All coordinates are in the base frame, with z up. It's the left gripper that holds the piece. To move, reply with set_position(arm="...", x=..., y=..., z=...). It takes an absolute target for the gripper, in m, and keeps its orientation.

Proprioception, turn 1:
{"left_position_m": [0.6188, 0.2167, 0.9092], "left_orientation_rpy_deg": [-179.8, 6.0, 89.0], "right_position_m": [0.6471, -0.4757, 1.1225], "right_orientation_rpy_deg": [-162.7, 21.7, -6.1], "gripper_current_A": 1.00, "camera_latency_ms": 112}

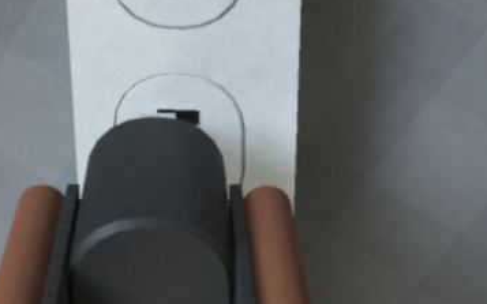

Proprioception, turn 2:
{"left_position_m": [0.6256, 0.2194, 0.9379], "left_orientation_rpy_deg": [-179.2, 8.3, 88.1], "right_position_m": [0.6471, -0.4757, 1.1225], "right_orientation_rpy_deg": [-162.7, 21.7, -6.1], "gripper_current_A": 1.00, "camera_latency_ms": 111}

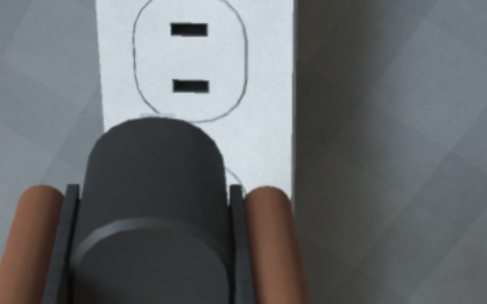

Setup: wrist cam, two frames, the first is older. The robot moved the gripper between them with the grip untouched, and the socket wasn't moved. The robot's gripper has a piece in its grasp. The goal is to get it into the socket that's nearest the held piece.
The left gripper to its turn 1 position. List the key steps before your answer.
Now at [0.6256, 0.2194, 0.9379]
Move by [-0.0068, -0.0027, -0.0287]
x: 0.6256 - 0.0068 = 0.6188
y: 0.2194 - 0.0027 = 0.2167
z: 0.9379 - 0.0287 = 0.9092
Answer: set_position(arm="left", x=0.6188, y=0.2167, z=0.9092)
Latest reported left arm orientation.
[-179.2, 8.3, 88.1]
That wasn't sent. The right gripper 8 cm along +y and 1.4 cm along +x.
set_position(arm="right", x=0.6611, y=-0.3957, z=1.1225)
